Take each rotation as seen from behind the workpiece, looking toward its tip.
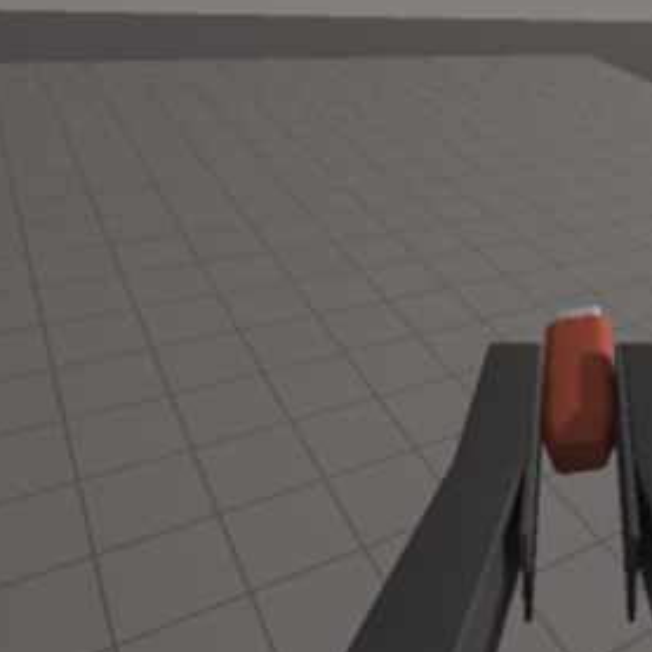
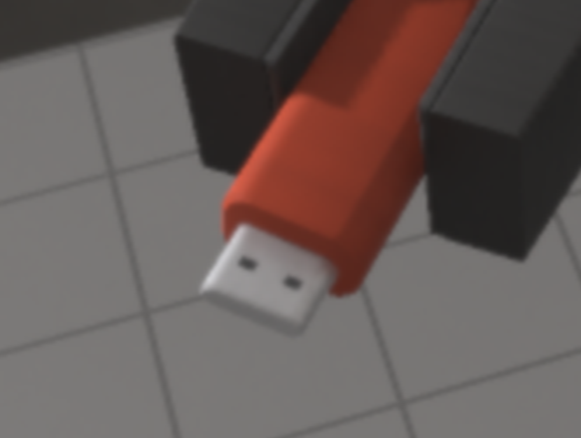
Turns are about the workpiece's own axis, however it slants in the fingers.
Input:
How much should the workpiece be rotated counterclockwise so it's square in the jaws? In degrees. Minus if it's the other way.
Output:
-10.8
